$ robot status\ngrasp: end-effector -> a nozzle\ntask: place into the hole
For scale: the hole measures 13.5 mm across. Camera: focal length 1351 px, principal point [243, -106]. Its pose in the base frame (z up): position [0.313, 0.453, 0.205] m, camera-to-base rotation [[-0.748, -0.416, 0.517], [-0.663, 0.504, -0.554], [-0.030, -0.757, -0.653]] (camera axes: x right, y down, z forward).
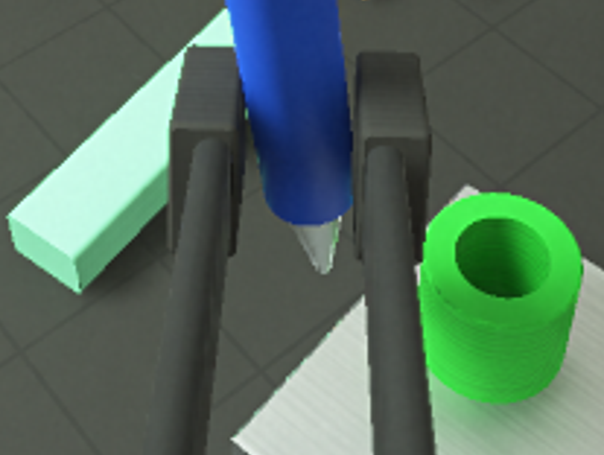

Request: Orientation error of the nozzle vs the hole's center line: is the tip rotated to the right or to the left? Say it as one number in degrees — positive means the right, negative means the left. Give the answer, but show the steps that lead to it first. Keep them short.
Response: Tip at [323, 268]
30 mm back along its center line: [302, 130]
If it were straight, that would be at [325, 126]
The difference has a component of 22.8 px to the left
At about 8.22 px/mm, that's 22.8 / 8.22 = 2.8 mm
Its rear end leans asin(2.8 / 30) = 5° that way, so its tip points to the right
Answer: 5

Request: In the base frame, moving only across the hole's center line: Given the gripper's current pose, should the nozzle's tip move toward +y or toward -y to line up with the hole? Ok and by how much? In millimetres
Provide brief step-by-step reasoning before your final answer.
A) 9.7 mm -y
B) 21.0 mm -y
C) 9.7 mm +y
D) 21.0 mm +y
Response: Move to the right ≈ 24.3 mm, along [-0.85, -0.53, 0.00]
Move away from the viewer ≈ 9.5 mm, along [0.53, -0.85, 0.00]
y: 24.3 × -0.53 + 9.5 × -0.85 = -21.0 mm
Answer: B

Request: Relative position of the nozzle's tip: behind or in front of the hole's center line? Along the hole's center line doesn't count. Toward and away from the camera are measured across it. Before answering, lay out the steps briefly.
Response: Tip at [323, 268], hole at [502, 256]
Gap along the axis ≈ 5.7 mm
Pushed straight in, it lands at [323, 291]
Its miss has a component of 58.3 px toward the viewer
Scale that way ≈ 6.14 px/mm
Offset = 58.3 / 6.14 = 9.5 mm
Answer: in front

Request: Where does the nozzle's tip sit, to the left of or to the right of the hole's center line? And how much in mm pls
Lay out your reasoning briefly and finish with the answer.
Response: Tip at [323, 268], hole at [502, 256]
Gap along the axis ≈ 5.7 mm
Pushed straight in, it lands at [323, 291]
Its miss has a component of 175.5 px to the left
Scale that way ≈ 7.22 px/mm
Offset = 175.5 / 7.22 = 24.3 mm
Answer: left, 24.3 mm

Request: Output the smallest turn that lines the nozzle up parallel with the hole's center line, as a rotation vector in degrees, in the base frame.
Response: [4, -4, 0]

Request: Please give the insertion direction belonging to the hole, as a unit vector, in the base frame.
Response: [0.00, 0.00, -1.00]

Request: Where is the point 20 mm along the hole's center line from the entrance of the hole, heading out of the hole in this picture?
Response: [516, 168]

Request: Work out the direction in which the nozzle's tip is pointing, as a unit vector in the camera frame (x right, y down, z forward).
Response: [0.13, 0.74, 0.66]

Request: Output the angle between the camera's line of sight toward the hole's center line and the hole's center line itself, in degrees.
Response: 35 deg

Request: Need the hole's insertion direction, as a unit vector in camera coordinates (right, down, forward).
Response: [0.03, 0.76, 0.65]

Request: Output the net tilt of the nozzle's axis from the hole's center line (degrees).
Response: 6 deg
